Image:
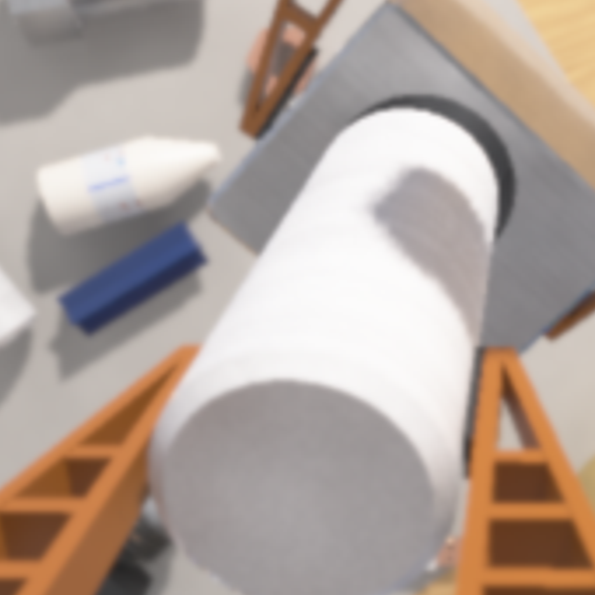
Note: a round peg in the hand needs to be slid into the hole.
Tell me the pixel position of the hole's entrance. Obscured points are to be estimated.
(422, 186)
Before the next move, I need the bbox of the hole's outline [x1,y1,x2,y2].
[329, 94, 515, 272]
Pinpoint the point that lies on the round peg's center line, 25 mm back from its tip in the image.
(387, 253)
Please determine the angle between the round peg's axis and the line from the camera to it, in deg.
20
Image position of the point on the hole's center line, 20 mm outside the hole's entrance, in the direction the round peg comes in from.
(407, 228)
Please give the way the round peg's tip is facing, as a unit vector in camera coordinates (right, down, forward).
[0.05, -0.39, 0.92]
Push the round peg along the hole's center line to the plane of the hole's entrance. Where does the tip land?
(412, 182)
